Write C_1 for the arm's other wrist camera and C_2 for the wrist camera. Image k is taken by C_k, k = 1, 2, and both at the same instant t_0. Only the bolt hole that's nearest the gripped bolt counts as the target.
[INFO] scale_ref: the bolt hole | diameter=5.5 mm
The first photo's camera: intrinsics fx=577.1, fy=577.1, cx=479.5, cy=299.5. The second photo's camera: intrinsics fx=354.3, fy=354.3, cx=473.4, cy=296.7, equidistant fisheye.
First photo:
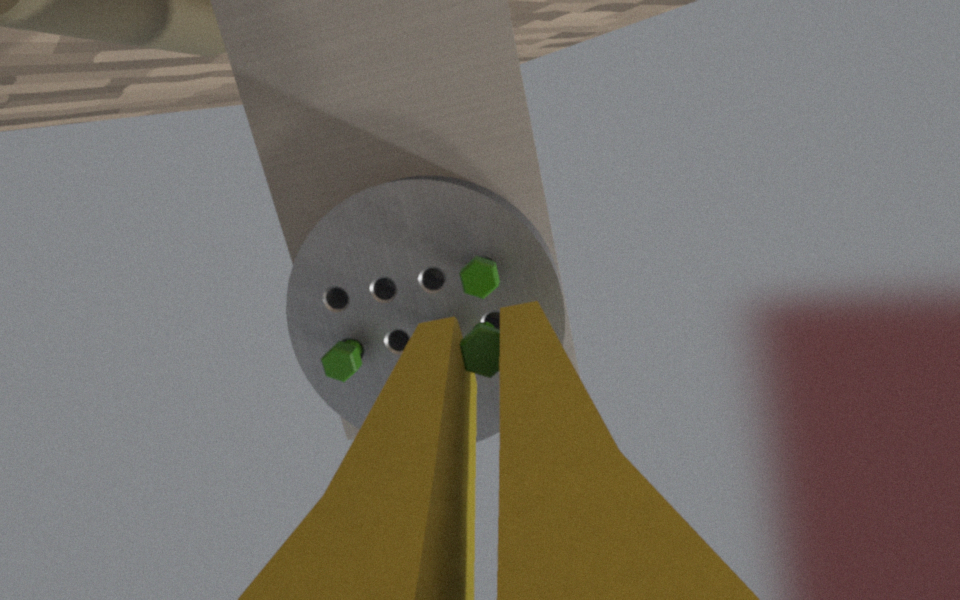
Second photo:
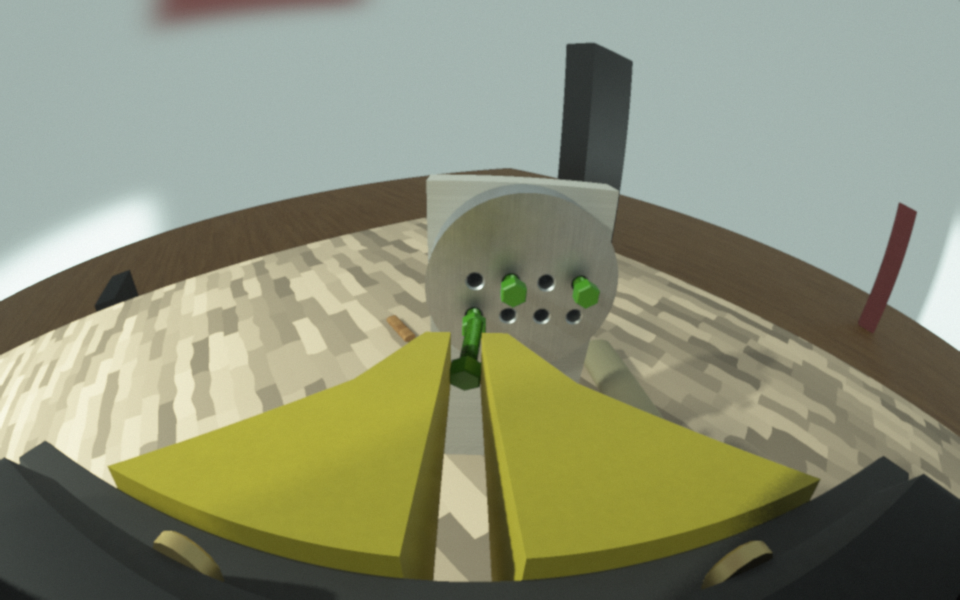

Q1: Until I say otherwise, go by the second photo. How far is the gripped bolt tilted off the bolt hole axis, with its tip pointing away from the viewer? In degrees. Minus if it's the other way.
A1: -8.8
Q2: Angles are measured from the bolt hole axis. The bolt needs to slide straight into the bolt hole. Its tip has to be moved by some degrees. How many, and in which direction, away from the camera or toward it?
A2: 8.8 degrees, away from the camera.
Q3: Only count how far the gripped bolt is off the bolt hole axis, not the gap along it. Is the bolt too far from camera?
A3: Yes
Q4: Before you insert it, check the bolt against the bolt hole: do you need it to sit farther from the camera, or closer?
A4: Closer
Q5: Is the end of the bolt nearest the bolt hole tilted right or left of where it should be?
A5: right
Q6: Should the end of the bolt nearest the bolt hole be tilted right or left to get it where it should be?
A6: left
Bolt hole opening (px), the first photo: (494, 323)
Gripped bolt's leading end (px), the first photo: (483, 333)
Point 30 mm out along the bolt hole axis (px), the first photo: (484, 373)
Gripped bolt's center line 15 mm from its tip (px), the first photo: (484, 346)
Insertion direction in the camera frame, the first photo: [0.09, -0.27, 0.96]
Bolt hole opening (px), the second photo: (474, 281)
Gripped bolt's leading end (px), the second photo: (475, 322)
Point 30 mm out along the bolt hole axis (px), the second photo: (476, 332)
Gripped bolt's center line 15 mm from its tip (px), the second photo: (468, 360)
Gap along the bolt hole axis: 19.1 mm
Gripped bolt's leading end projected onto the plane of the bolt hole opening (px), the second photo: (474, 292)
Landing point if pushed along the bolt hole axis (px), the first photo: (490, 307)
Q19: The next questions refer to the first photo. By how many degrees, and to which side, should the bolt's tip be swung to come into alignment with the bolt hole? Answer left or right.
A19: 2.9 degrees, right
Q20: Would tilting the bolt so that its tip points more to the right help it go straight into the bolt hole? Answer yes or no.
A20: yes
